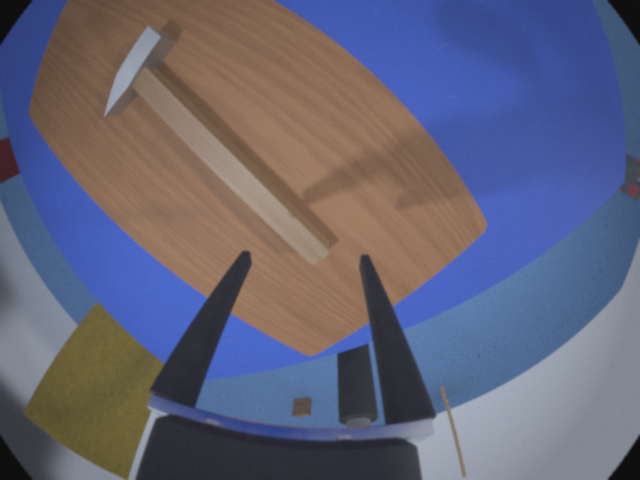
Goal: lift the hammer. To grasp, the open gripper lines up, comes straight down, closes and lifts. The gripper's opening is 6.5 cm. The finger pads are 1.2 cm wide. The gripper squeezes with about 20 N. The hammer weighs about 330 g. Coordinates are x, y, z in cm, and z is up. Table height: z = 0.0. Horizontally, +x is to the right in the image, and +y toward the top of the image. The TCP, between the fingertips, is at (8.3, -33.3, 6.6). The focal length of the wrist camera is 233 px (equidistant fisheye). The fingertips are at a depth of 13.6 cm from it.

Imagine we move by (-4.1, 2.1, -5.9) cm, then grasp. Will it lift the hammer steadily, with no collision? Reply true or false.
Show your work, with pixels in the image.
Open fingertips: (221, 195) and (299, 194)
Their height above the table: 0.7 cm
Way in: clear.
The fingers overlap it by 1.0 cm from their tips.
Width at the pads: 3.5 cm
Once gripped, the pads press on it about 25° from head-on.
Weight: about 330 g
Center of mass: (148, 78), 14.8 cm horizontally from the middle of where it's gripped
That's more twist than the pads can resist.
Answer: false
